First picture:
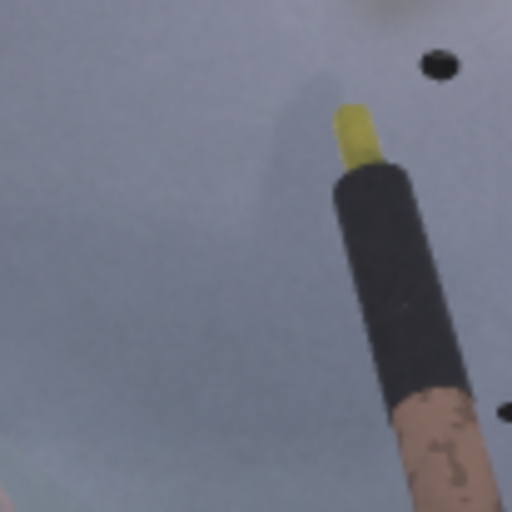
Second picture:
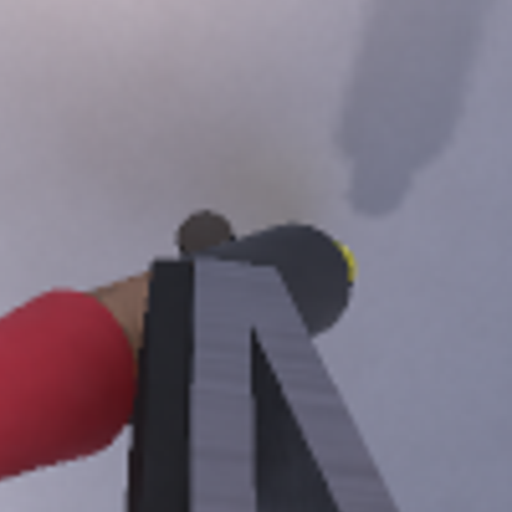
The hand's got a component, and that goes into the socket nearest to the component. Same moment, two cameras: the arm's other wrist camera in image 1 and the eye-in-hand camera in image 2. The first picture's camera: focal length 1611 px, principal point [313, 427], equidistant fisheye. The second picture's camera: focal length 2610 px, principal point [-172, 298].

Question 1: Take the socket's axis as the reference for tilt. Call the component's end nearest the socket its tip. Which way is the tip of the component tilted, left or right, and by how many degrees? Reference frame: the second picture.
Right, 18 degrees

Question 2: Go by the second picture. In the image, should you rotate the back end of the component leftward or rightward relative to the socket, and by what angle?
Rightward, 18°

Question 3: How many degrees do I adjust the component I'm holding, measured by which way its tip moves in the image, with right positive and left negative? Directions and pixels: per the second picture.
-18°

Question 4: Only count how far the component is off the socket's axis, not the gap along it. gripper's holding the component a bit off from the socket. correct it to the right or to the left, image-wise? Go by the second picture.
to the left

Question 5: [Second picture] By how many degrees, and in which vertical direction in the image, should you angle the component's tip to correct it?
6° up
